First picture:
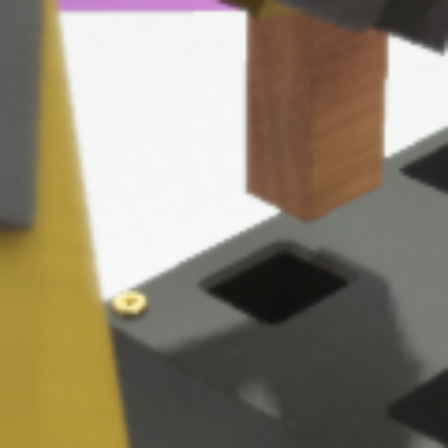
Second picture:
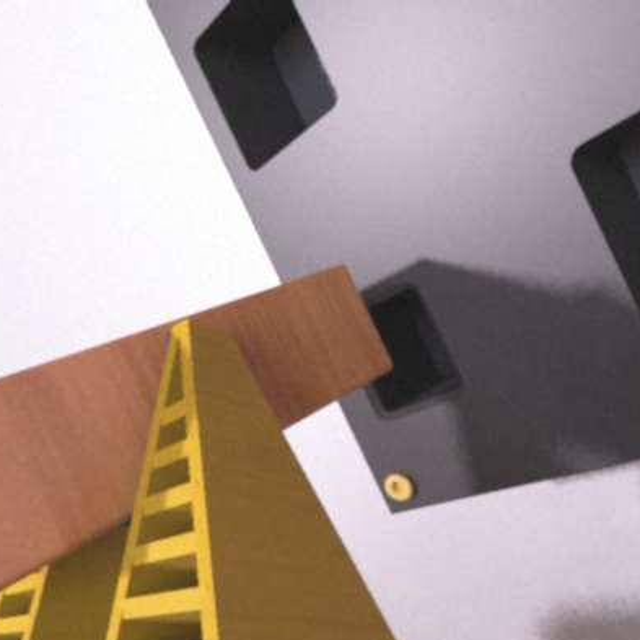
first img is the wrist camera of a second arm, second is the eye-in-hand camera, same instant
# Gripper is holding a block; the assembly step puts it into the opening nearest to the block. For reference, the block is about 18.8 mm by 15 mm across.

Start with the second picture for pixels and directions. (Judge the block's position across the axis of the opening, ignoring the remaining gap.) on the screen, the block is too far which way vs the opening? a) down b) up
b
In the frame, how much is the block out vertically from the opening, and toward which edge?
8 mm, toward the top edge
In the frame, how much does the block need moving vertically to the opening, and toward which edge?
8 mm, toward the bottom edge
